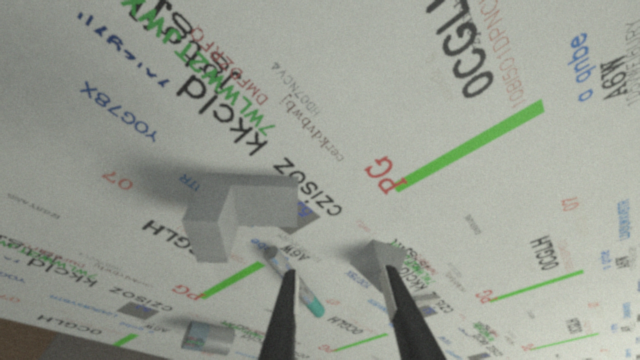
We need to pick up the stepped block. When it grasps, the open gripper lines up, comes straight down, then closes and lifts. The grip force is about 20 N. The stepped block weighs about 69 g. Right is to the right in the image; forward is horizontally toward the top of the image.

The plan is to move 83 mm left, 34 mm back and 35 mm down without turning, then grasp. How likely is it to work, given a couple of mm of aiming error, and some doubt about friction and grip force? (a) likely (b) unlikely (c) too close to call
b
